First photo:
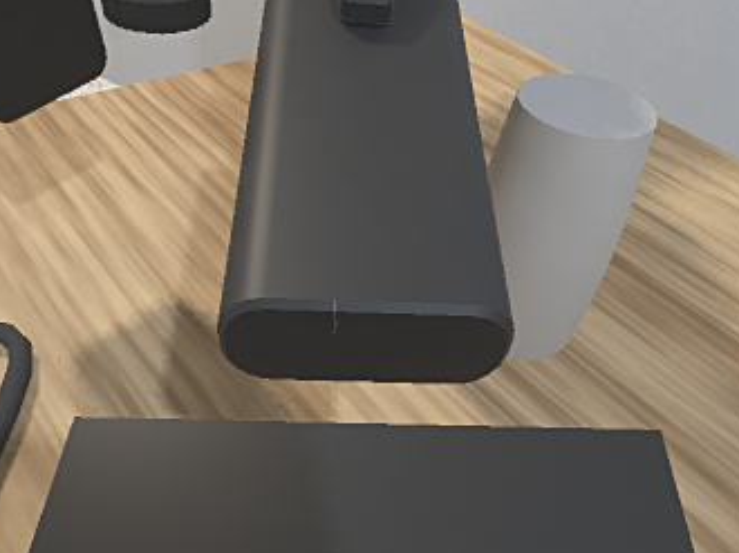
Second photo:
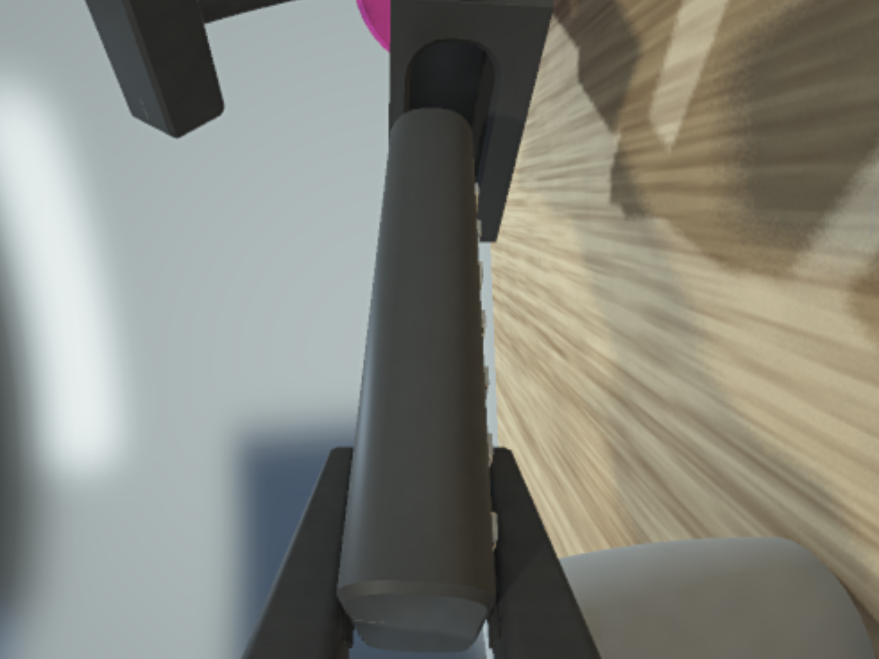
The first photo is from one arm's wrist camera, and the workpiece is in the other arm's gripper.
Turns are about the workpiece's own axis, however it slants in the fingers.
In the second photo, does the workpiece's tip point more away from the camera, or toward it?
away
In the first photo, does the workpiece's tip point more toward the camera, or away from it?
toward
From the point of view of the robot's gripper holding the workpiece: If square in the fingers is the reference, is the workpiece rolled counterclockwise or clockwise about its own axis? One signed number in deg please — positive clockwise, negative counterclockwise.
0
